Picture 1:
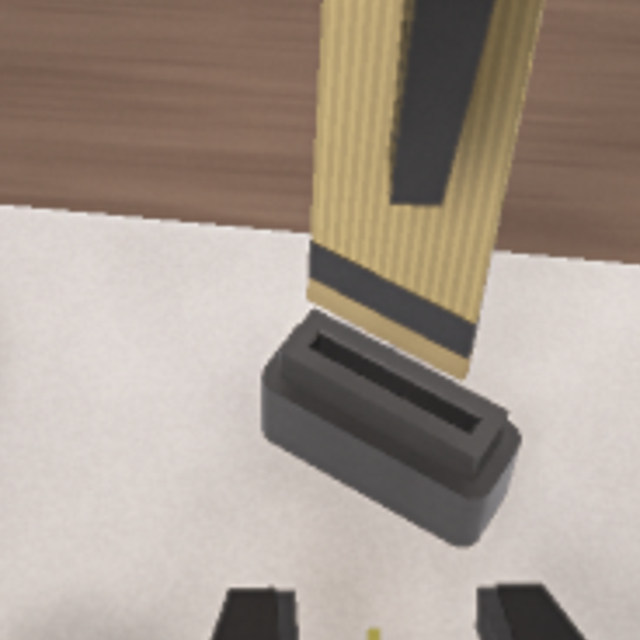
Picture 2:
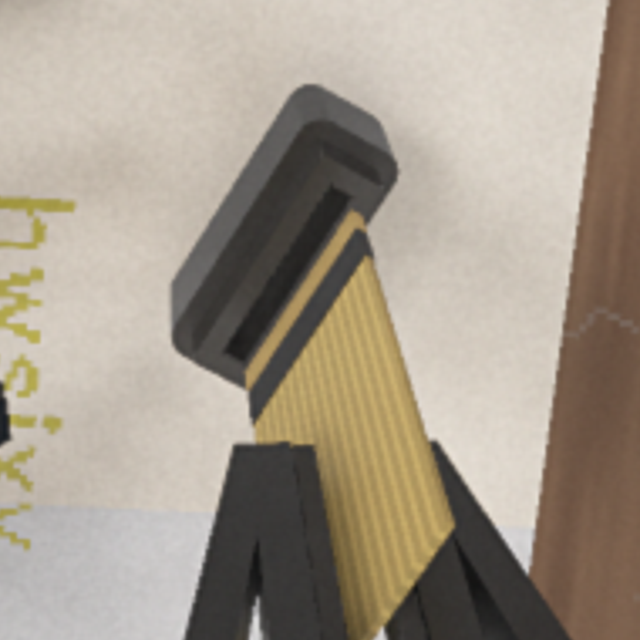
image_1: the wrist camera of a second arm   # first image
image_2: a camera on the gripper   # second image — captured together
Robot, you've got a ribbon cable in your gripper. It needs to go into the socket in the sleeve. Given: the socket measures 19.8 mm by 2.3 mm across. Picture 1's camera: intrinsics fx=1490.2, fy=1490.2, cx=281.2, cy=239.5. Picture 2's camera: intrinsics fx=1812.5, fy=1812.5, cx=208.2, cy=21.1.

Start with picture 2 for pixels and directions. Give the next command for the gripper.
Move the ribbon cable 1.1 mm to the left and 1.1 mm away from the viewer. Then guide it straight in.
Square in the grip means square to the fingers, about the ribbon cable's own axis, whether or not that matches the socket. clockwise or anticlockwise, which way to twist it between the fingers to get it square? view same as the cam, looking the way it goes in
anticlockwise
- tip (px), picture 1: (385, 336)
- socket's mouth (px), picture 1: (393, 380)
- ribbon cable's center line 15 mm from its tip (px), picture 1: (397, 246)
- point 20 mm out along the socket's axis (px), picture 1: (408, 266)
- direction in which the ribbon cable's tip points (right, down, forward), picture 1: [-0.02, 0.62, 0.78]
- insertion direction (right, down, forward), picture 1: [-0.02, 0.62, 0.78]
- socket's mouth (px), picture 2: (287, 277)
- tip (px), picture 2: (302, 295)
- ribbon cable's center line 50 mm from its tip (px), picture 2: (367, 617)
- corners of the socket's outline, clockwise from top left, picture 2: (331, 187), (352, 198), (244, 364), (224, 353)
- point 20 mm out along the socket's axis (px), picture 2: (305, 373)
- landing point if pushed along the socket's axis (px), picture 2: (296, 264)
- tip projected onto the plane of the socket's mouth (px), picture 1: (381, 373)
